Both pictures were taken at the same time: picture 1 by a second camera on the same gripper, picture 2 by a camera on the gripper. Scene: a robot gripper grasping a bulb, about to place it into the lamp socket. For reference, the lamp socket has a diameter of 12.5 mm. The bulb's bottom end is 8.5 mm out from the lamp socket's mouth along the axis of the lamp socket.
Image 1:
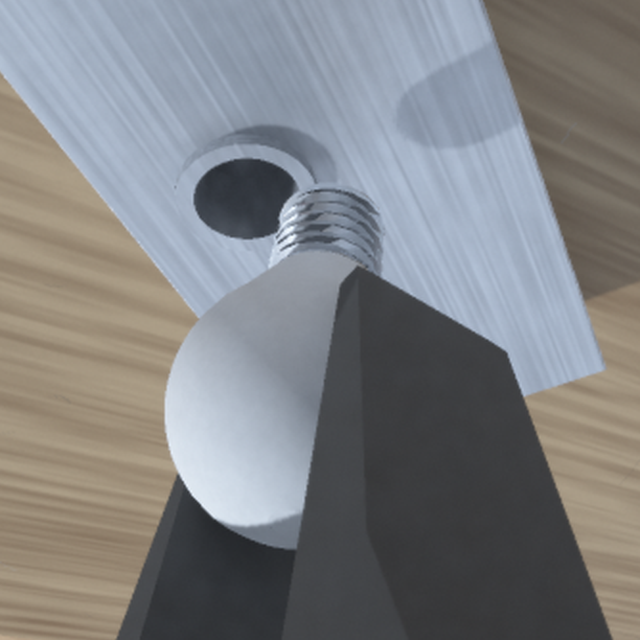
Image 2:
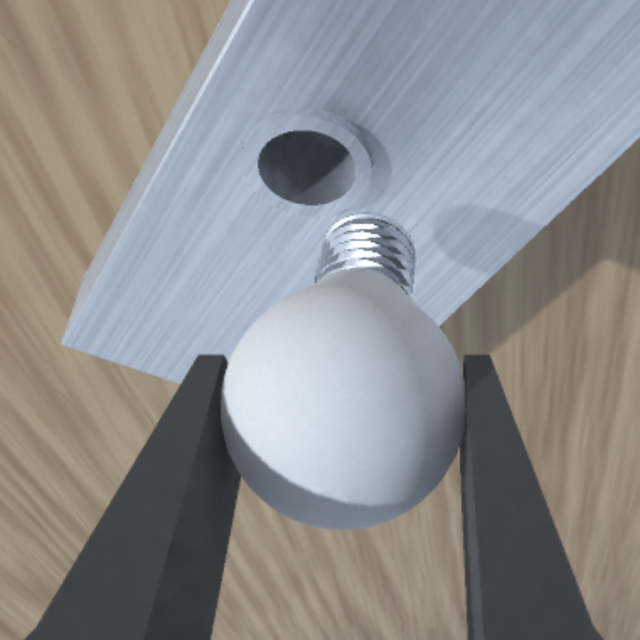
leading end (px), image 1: (332, 222)
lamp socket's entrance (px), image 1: (247, 200)
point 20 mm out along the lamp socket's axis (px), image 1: (251, 325)
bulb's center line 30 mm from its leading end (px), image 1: (302, 435)
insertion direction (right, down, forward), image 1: [-0.14, -0.70, 0.70]
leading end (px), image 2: (369, 249)
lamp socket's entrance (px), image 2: (307, 169)
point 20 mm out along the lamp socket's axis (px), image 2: (292, 287)
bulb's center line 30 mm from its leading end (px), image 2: (341, 428)
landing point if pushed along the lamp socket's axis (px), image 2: (371, 203)
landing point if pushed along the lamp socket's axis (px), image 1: (326, 174)
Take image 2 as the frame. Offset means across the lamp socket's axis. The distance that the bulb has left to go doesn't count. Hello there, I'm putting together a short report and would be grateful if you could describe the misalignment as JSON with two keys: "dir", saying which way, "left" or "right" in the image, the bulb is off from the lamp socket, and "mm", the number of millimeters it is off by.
{"dir": "right", "mm": 8.7}
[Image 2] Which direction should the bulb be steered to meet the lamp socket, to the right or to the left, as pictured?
It should be steered to the left.
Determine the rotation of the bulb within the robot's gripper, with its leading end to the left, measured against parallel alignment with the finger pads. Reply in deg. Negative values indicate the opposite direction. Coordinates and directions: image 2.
-3
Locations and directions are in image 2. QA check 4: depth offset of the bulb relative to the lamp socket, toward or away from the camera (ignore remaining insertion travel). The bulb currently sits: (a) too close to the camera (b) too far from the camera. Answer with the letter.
b
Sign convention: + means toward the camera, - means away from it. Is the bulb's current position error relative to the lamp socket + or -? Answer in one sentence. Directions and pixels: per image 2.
The error is -.
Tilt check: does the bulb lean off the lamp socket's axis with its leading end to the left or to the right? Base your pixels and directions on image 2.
right
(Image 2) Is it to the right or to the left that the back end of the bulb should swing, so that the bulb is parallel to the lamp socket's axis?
right
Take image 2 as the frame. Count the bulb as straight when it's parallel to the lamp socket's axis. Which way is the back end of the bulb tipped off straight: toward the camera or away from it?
The back end is tipped toward the camera.
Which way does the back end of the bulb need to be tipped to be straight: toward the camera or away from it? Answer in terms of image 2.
The back end needs to be tipped away from the camera.
